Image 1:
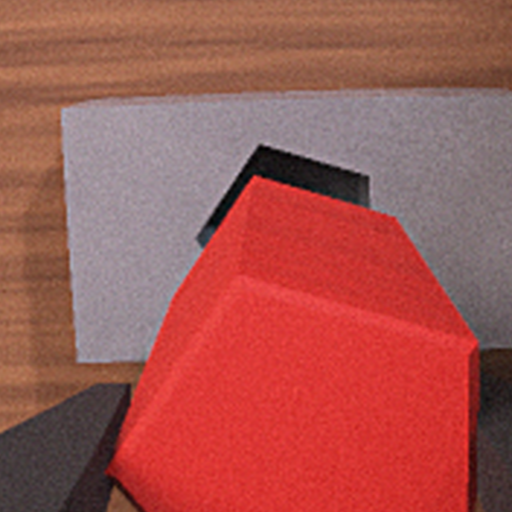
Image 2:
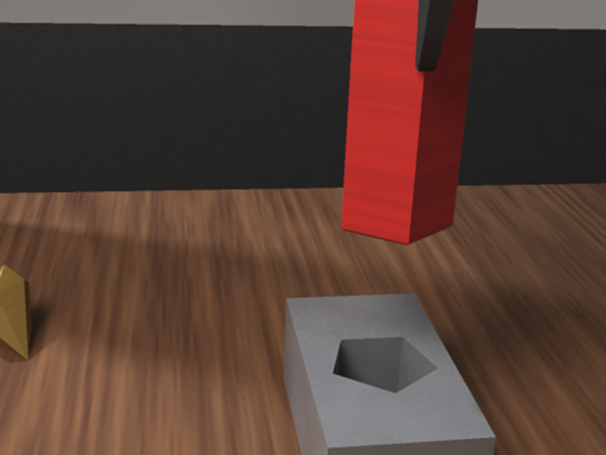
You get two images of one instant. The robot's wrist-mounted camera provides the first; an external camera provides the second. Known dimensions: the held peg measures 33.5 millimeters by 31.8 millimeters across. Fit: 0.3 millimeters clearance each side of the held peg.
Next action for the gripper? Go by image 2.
It's lined up and straight, so slide it straight in.
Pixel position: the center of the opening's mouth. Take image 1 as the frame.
[292, 235]
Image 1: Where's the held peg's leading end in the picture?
[296, 290]
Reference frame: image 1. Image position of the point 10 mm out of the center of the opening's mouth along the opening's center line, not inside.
[292, 245]
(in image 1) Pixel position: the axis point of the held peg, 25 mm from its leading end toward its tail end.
[299, 335]
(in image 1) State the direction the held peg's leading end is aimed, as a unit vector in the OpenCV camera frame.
[-0.06, -0.22, 0.97]
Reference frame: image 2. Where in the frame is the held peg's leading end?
[392, 222]
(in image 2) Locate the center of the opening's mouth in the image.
[381, 361]
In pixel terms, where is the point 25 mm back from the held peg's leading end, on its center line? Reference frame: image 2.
[399, 142]
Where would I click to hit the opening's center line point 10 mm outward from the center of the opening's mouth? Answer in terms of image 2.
[384, 334]
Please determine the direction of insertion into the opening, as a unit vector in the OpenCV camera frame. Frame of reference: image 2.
[-0.04, 0.92, 0.39]
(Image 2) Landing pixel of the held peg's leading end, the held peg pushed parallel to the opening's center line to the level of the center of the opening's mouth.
[381, 361]
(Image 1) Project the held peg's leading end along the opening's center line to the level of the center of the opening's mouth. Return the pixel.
[292, 234]
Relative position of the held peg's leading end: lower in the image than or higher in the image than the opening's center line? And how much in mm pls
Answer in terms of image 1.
0 mm
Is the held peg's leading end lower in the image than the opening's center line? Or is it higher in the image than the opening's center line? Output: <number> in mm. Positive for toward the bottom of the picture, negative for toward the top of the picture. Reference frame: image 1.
0
